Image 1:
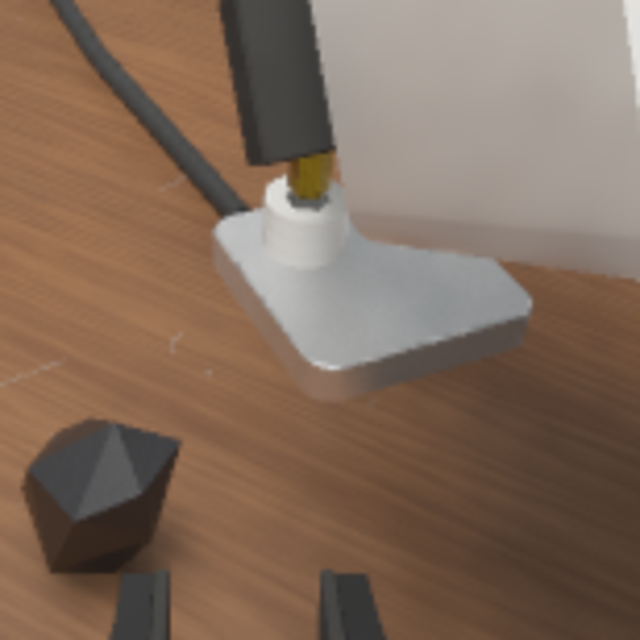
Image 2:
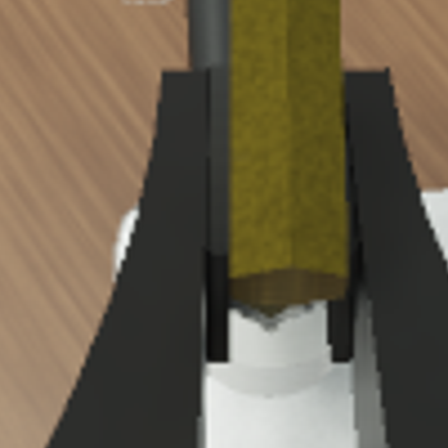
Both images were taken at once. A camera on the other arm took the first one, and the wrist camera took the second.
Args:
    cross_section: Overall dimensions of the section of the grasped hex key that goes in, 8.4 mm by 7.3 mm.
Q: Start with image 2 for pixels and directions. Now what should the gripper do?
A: It's lined up and straight, so push it straight in.
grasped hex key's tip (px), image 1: x=308, y=190
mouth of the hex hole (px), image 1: x=307, y=197
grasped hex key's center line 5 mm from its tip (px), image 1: x=309, y=169
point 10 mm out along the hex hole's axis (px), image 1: x=311, y=155
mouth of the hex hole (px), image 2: x=270, y=284
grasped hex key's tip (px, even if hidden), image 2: x=270, y=278
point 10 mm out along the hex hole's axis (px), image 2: x=272, y=250
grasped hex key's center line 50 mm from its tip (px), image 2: x=282, y=55
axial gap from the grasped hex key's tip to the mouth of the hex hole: 1.9 mm
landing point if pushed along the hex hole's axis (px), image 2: x=269, y=284
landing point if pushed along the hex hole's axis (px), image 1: x=307, y=198

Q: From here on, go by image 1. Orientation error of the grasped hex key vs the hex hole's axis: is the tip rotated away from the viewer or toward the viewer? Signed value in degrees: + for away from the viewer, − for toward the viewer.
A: 0.1
